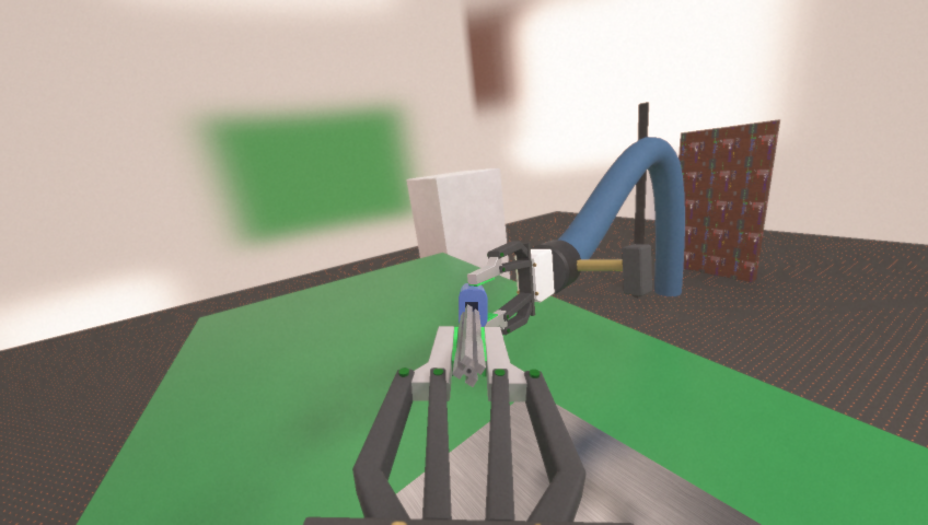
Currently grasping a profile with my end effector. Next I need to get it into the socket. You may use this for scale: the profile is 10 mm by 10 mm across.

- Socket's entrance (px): (471, 308)
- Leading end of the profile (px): (469, 313)
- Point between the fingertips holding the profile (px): (469, 334)
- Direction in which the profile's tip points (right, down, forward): [0.02, -0.06, 1.00]

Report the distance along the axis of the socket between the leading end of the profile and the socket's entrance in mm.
Hard to tell from nearly end-on: about 19 to 47 mm. A look from the side would help.
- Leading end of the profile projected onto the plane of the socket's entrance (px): (469, 308)

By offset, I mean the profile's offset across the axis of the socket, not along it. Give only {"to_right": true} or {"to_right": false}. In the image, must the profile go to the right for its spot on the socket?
{"to_right": true}

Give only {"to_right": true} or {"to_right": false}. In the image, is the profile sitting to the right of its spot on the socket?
{"to_right": false}

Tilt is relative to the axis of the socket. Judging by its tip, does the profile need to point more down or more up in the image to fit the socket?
down

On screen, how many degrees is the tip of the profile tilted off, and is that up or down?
3°, up

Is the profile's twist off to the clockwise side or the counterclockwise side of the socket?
clockwise

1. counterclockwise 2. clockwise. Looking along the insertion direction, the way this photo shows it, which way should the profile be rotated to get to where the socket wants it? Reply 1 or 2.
1

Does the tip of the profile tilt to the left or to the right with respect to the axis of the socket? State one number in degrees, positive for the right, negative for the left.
0

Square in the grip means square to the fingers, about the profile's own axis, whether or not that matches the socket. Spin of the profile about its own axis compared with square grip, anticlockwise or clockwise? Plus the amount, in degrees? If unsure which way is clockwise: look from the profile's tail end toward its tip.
Clockwise, 32°
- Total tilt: 3°
